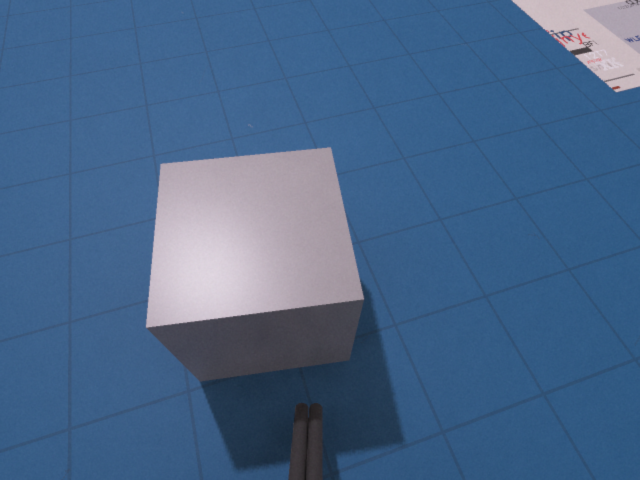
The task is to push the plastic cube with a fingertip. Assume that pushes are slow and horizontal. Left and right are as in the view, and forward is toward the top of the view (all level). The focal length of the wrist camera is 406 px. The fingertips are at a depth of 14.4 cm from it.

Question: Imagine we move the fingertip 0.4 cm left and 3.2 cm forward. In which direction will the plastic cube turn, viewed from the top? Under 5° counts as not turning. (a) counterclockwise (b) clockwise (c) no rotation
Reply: a

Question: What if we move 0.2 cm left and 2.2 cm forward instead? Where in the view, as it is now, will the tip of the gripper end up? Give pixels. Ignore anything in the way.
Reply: (303, 357)

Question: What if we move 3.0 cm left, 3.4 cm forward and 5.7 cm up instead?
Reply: (200, 253)

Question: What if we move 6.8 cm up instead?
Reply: (304, 367)

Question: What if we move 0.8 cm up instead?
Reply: (308, 415)

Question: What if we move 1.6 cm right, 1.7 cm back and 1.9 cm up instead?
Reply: (362, 473)
